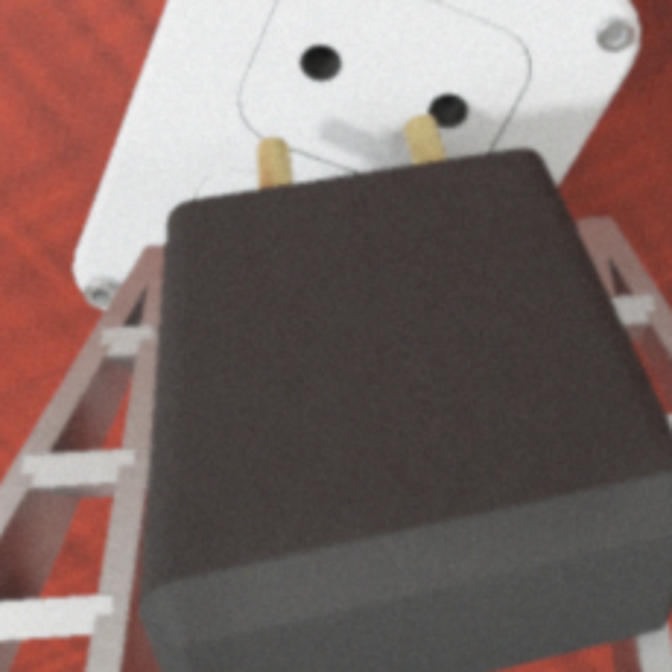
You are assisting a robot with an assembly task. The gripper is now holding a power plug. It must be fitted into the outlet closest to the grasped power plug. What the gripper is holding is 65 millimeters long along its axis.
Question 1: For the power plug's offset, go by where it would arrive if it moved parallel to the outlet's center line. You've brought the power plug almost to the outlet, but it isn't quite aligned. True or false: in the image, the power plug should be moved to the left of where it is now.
False
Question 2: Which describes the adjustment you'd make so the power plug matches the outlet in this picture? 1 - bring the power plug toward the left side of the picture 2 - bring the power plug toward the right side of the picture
2
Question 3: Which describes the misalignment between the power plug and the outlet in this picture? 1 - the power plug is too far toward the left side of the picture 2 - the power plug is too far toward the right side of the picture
1
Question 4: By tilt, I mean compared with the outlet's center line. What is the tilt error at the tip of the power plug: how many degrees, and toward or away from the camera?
3° toward the camera
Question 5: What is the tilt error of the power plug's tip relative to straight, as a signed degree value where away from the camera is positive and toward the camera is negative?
-3°
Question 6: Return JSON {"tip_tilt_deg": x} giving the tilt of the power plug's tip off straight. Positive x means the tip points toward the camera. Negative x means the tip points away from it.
{"tip_tilt_deg": 3}
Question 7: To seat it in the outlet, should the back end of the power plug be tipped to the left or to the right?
left
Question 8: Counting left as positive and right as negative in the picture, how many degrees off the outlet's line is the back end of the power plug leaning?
-8°
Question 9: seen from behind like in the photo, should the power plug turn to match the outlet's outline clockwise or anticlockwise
clockwise
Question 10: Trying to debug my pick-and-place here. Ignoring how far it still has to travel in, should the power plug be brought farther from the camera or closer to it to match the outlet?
Closer
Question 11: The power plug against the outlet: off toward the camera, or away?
away
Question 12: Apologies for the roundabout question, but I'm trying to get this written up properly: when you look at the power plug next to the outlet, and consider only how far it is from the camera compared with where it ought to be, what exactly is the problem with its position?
It's too far from the camera
